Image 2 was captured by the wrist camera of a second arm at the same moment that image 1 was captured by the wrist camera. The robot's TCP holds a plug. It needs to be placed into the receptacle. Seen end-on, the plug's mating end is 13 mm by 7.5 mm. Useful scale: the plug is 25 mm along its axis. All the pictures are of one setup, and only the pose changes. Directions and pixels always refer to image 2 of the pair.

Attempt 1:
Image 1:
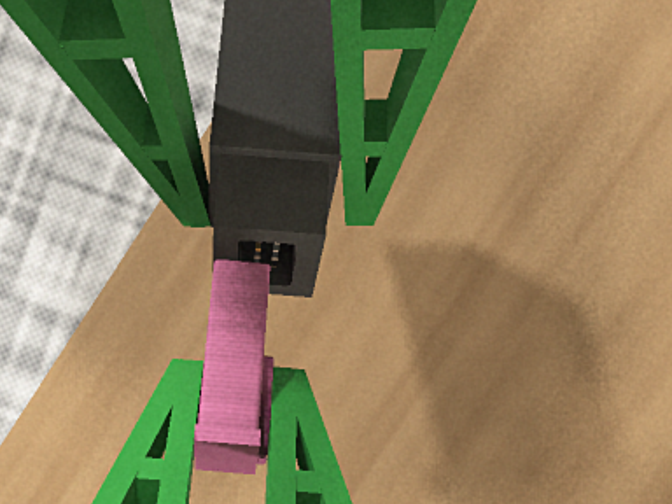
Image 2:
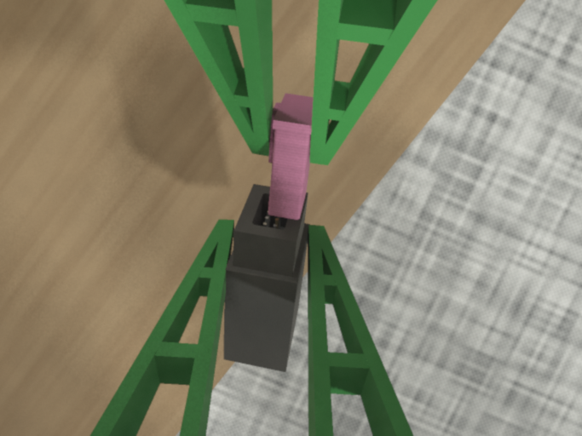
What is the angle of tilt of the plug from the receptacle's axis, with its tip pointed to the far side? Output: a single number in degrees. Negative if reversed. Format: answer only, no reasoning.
0
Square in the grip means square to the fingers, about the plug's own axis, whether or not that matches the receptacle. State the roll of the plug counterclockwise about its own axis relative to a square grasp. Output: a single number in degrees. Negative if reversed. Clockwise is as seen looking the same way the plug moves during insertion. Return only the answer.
0
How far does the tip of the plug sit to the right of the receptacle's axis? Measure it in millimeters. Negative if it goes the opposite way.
3

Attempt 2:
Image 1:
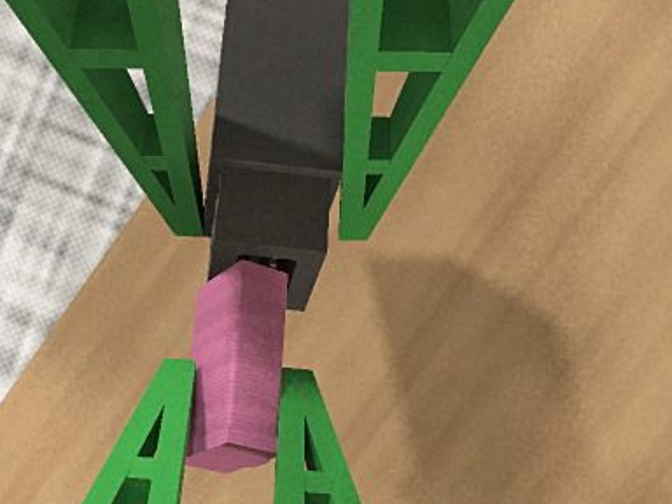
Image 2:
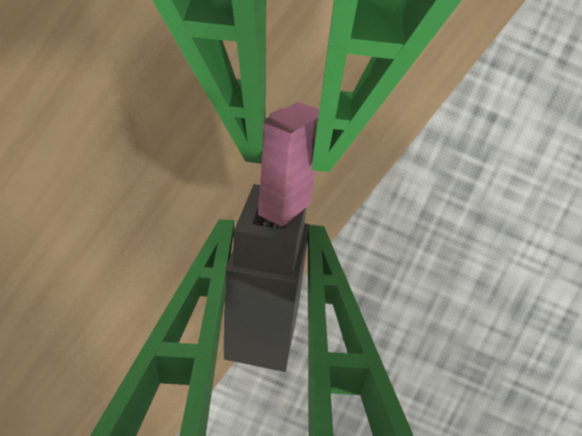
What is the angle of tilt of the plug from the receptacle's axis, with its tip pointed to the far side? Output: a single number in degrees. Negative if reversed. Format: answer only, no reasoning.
0
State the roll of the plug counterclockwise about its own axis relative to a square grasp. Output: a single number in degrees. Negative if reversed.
-28
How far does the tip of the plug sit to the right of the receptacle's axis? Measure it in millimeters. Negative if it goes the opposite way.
3
